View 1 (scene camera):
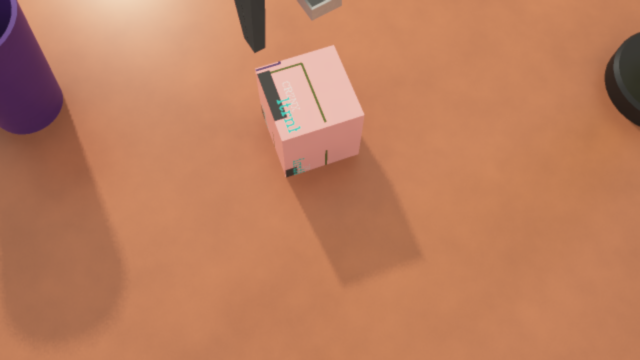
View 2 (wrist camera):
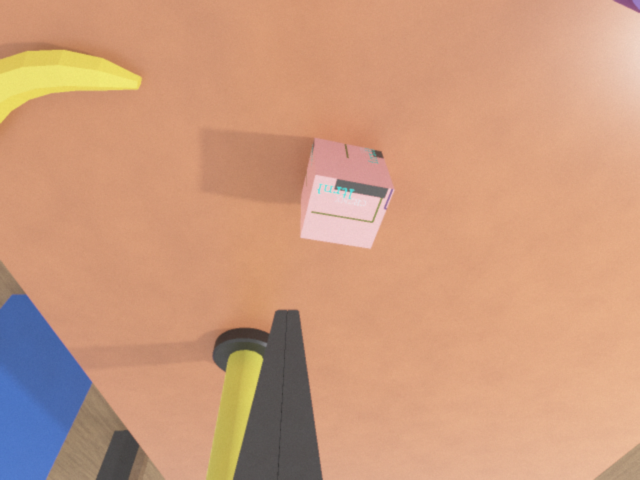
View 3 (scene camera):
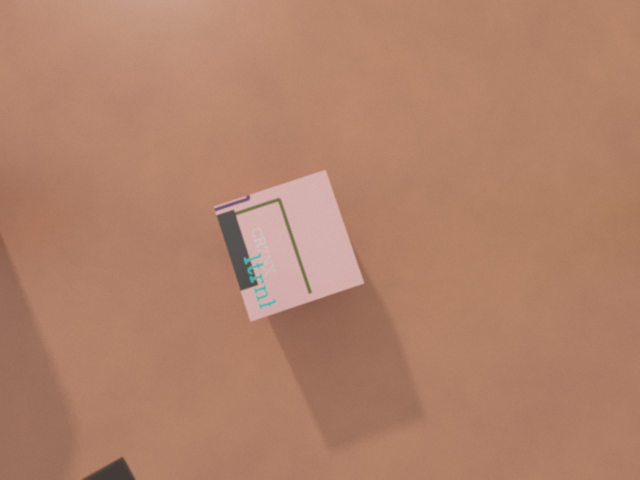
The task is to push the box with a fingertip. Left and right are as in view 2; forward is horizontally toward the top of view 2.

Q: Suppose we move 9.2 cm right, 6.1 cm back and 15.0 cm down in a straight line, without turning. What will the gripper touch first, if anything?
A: Nothing
